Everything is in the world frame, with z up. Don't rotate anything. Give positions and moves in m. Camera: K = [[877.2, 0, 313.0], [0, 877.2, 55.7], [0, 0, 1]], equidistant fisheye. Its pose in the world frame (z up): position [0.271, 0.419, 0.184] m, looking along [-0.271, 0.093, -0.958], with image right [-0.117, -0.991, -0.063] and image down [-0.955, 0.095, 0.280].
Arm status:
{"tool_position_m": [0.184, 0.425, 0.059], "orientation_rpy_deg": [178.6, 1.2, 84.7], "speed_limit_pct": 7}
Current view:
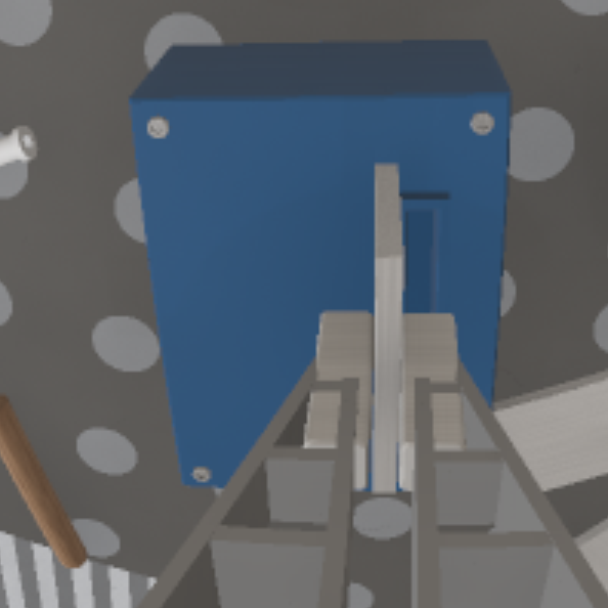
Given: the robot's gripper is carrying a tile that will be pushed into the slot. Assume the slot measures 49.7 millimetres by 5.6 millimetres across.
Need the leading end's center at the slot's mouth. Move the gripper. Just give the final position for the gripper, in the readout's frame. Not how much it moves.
[0.173, 0.419, 0.059]
